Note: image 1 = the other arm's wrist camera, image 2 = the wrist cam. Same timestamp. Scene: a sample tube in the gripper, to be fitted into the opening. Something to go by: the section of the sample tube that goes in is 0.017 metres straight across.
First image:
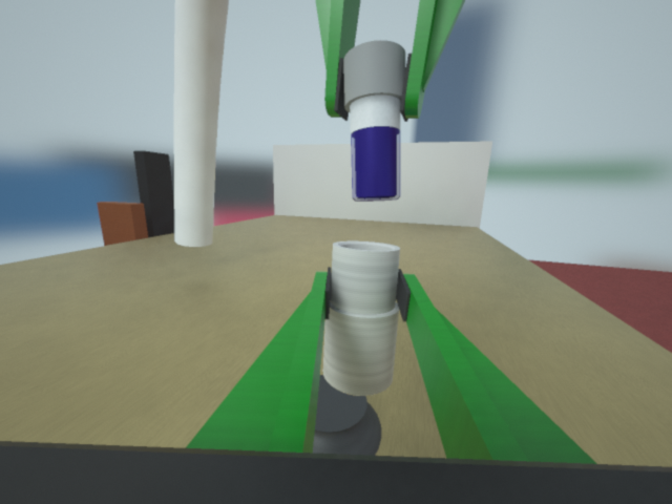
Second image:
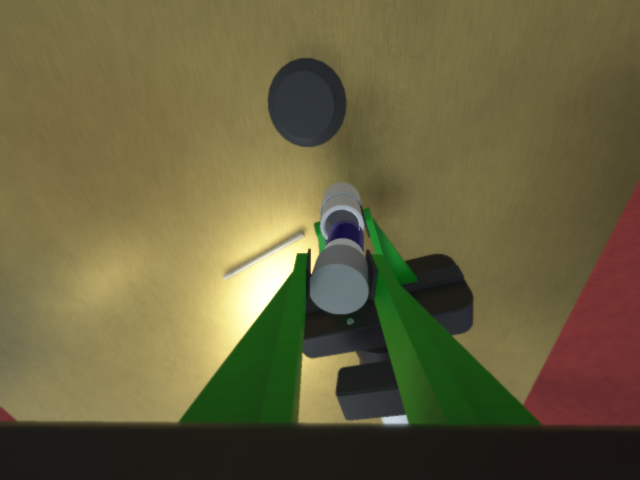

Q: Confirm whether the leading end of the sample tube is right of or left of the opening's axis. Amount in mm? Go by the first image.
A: Right, 2.4 mm
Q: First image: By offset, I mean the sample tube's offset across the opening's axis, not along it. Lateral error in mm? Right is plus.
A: 2.4 mm
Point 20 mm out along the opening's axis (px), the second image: [342, 241]
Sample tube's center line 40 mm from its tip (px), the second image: [339, 279]
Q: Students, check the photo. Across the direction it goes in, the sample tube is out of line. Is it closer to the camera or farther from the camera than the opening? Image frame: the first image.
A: Farther
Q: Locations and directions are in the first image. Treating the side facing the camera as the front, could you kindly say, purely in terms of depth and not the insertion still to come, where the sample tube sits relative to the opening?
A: Behind it
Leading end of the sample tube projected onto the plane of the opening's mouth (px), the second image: [345, 223]
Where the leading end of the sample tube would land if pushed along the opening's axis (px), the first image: [372, 245]
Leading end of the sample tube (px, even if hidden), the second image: [346, 235]
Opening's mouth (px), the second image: [341, 226]
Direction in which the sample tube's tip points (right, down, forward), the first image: [0.03, 0.99, 0.14]
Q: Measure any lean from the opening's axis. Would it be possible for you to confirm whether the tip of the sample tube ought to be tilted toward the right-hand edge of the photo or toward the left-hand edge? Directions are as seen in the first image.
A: It ought to be tilted toward the left-hand edge.
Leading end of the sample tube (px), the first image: [376, 200]
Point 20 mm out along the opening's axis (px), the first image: [370, 189]
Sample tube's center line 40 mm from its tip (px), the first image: [374, 79]
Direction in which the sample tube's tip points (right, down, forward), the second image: [0.15, -0.41, 0.90]
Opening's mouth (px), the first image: [366, 245]
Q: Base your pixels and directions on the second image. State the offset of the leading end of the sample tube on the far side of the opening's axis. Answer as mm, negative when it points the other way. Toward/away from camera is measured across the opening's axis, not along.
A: -1.6
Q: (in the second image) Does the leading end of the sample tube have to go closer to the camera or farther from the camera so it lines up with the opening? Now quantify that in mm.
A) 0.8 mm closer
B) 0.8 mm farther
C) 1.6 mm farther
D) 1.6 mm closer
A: C
